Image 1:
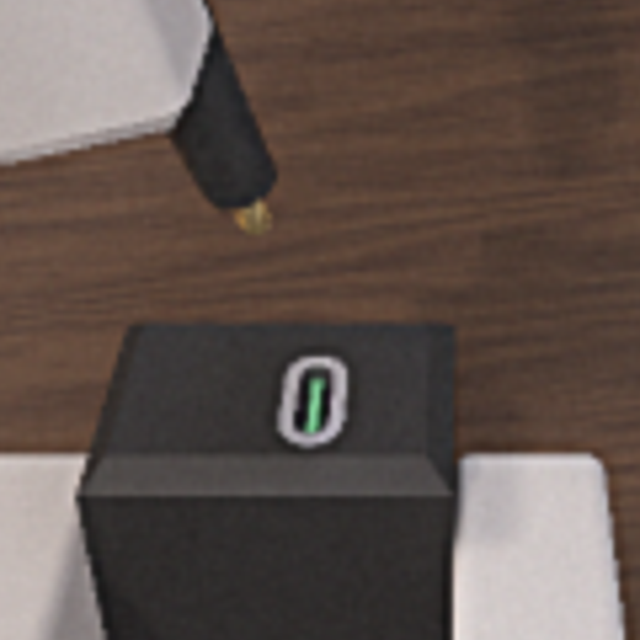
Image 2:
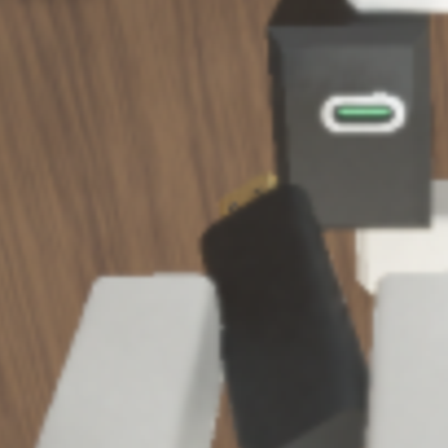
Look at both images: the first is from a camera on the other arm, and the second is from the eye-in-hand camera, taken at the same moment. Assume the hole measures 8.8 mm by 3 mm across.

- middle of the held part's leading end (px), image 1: (245, 205)
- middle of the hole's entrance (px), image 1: (313, 399)
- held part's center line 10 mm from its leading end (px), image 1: (211, 130)
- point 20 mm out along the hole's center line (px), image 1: (299, 205)
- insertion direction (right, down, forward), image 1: [0.00, 0.83, 0.56]
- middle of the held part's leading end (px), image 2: (246, 191)
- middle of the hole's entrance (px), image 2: (363, 113)
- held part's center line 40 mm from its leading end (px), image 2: (302, 401)
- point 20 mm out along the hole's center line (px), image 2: (354, 170)
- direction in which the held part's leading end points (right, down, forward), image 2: [-0.27, -0.46, 0.85]
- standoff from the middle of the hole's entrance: 9.8 mm
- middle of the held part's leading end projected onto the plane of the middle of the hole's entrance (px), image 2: (257, 162)
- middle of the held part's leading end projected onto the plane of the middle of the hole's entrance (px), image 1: (253, 292)
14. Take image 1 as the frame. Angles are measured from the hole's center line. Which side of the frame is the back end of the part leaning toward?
Left
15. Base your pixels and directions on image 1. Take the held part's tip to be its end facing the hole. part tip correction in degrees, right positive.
-12
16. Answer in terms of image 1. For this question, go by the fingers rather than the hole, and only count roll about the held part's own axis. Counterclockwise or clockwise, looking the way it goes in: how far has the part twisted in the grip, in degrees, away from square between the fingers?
counterclockwise, 26 degrees
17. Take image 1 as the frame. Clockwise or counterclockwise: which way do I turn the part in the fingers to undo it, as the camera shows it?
clockwise
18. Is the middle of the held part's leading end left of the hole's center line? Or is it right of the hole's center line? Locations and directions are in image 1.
left
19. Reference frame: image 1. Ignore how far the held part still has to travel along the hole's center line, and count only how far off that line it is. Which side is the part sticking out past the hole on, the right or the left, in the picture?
left
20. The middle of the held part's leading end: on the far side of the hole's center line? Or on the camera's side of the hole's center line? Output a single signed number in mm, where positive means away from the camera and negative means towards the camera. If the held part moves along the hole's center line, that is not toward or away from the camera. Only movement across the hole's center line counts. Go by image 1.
15.9
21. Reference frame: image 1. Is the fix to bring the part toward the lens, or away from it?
Toward the lens, 15.9 mm.
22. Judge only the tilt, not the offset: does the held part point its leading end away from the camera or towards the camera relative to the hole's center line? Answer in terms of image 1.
away
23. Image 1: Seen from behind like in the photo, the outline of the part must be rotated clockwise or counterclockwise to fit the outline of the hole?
clockwise
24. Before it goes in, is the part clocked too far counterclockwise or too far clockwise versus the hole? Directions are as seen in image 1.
counterclockwise
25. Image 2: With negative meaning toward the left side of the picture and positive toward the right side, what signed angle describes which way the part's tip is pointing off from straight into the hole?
-18°
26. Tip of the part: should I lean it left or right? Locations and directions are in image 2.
Right.
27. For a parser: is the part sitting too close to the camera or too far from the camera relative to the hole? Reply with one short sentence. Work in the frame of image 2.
It is too far from the camera.
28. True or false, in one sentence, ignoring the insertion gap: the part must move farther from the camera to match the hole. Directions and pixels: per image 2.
False, it must not move farther from the camera.
